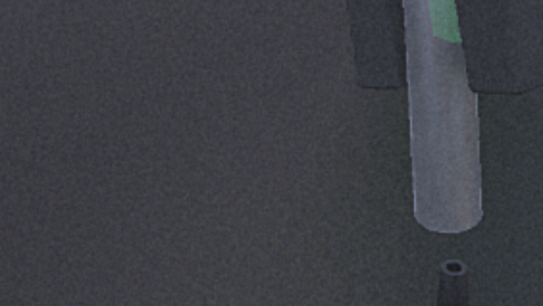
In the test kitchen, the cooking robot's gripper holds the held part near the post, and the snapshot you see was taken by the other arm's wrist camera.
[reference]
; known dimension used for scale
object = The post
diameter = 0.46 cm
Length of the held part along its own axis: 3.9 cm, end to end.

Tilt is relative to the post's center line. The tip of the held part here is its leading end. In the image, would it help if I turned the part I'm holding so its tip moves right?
No
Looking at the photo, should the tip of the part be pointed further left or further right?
It should be pointed further left.
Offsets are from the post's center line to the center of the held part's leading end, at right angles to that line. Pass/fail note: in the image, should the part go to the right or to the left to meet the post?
To the right
